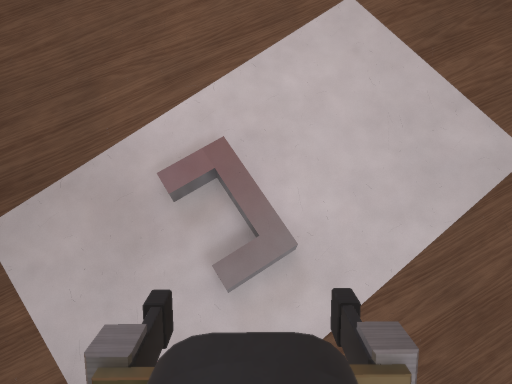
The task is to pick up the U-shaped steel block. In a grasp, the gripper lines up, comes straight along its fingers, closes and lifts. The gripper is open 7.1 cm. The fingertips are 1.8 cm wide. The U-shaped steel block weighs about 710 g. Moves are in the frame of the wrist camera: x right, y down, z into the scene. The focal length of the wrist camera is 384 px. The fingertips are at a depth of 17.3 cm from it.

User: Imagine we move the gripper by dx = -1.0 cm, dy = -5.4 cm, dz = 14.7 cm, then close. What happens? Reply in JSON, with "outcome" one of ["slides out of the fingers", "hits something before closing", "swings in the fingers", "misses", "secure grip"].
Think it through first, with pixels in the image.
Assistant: Open fingertips: (199, 190) and (284, 190)
Their height above the table: 1.4 cm
Way in: a finger hits the U-shaped steel block at (187, 182).
Answer: {"outcome": "hits something before closing"}

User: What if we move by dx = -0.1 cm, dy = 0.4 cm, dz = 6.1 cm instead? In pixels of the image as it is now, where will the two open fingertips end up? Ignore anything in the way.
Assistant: (193, 285) and (310, 284)

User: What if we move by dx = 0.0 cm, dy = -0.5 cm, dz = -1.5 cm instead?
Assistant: (165, 309) and (337, 307)

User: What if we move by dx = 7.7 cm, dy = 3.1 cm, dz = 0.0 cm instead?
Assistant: (344, 380) and (501, 378)

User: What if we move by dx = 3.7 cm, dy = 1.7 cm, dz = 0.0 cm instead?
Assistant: (256, 349) and (413, 347)
